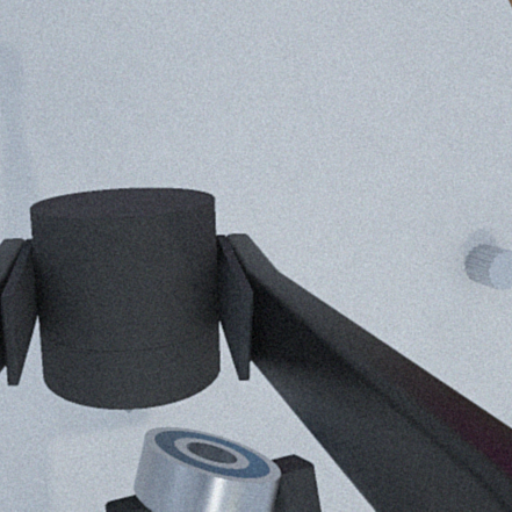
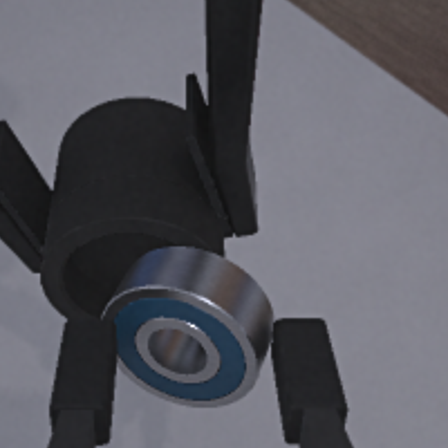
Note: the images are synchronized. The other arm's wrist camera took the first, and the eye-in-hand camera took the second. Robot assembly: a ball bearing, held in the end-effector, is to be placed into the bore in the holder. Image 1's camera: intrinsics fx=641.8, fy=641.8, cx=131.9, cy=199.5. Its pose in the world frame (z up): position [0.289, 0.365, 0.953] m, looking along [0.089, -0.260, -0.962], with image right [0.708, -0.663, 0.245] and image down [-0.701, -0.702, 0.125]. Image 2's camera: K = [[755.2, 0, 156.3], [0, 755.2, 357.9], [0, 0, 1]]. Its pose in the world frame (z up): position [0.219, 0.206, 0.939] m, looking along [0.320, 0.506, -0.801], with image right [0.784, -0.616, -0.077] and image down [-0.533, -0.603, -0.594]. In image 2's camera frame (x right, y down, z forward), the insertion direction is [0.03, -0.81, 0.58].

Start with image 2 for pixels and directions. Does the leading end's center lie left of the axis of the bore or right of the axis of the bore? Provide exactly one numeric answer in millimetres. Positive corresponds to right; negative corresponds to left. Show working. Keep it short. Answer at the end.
Leading end at (196, 311), bore at (132, 285)
Gap along the axis ≈ 16.9 mm
Pushed straight in, it lands at (196, 245)
Its miss has a component of 62.3 px right
Scale that way ≈ 4.81 px/mm
Offset = 62.3 / 4.81 = 13.0 mm
So: +13.0
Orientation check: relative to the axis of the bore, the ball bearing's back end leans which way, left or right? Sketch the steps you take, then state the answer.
Leading end at (196, 311)
10 mm back along its center line: (179, 347)
If it were straight, that would be at (197, 354)
The difference has a component of 18.1 px left
At about 5.56 px/mm, that's 18.1 / 5.56 = 3.3 mm
Its back end leans asin(3.3 / 10) = 19° that way, so its leading end points right
So: left
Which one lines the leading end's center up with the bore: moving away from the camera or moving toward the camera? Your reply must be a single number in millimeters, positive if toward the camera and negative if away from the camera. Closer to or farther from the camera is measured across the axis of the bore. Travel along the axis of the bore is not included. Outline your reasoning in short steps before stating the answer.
Image 2: leading end at (196, 311), bore at (132, 285)
Image 1: leading end at (211, 452), bore at (131, 368)
Let g be the gap along the axis, d the offset away from image 2's camera, and s the offset to the right in image 2
s ≈ 12.9 mm
In image 2 it looks 4.0 mm out along the axis: 0.76 g + 0.65 d - 0.03 s = 4.0
In image 1 it looks 18.7 mm out along the axis: 0.92 g - 0.38 d - 0.12 s = 18.7
Solving: g = 16.7 mm, d = -12.8 mm
So: -12.8
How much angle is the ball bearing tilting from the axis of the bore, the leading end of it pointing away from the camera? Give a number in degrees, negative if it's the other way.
+6
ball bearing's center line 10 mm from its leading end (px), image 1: (201, 498)
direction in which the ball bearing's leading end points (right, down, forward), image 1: [0.22, -0.97, 0.05]
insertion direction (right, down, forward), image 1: [-0.05, -0.99, -0.16]
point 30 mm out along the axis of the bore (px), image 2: (125, 404)
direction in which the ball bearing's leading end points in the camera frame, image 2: [0.35, -0.69, 0.63]
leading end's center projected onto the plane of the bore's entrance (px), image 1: (208, 379)
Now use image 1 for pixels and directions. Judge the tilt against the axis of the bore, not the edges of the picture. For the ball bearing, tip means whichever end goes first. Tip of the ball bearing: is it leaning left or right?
Right.
